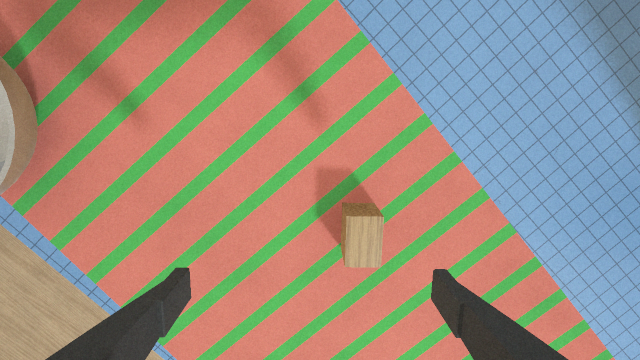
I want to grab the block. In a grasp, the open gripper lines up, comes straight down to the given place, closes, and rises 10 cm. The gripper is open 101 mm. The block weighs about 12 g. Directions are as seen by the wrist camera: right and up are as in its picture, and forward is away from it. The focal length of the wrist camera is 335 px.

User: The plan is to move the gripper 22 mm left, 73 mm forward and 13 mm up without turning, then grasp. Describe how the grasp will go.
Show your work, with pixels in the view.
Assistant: Open fingertips: (199, 227) and (358, 229)
Their height above the table: 11 mm
Way in: a finger hits the block at (372, 229).
Answer: A finger hits the block on the way in.

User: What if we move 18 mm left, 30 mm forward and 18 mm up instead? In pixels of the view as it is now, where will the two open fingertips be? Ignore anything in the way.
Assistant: (177, 229) and (376, 231)

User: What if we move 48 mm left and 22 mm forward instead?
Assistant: (107, 269) and (317, 270)
